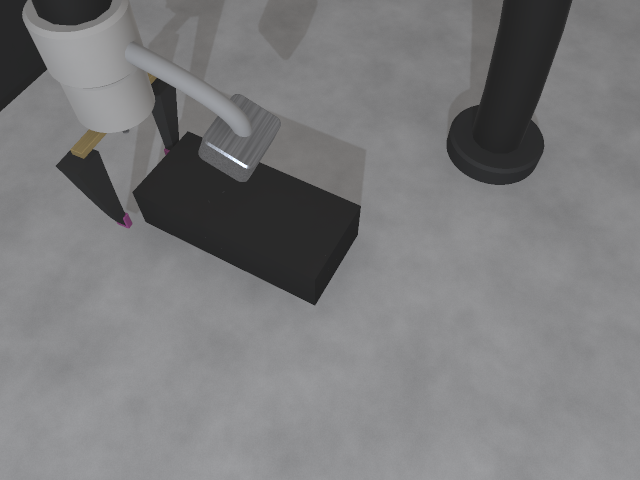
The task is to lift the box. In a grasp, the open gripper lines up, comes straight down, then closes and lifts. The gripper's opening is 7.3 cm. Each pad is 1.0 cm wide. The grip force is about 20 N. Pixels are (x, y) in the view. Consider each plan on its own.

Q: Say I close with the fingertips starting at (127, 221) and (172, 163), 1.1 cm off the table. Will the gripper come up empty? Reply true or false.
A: true

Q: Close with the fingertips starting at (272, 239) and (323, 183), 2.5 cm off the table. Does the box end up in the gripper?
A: No.
